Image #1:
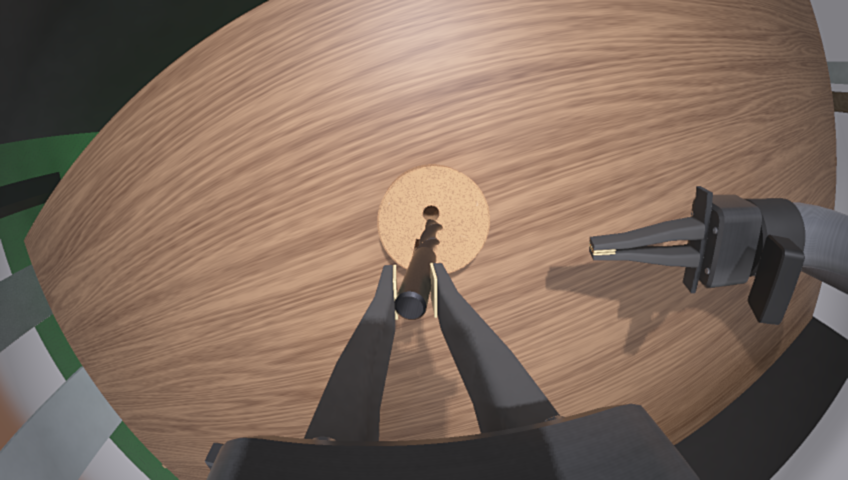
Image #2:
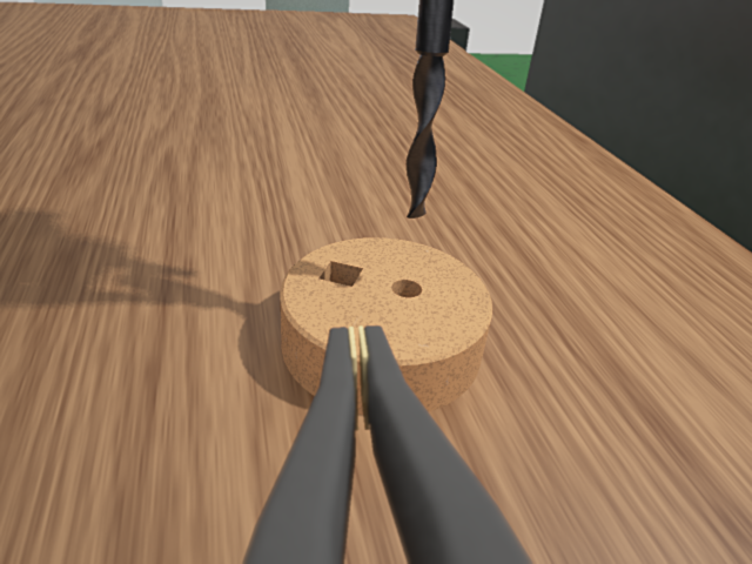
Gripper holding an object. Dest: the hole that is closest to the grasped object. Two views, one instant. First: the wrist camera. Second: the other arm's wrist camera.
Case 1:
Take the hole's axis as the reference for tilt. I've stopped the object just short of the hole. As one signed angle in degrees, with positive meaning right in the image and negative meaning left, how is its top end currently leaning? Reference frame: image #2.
-1.8°

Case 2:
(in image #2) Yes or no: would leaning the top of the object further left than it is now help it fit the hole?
no

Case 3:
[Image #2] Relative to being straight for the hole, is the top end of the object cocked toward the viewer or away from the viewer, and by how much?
Away from the viewer, 8.8°

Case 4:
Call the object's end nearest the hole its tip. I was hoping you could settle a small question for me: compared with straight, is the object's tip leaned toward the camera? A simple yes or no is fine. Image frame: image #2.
Yes

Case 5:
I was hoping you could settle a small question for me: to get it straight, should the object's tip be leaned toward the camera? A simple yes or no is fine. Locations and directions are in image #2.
No
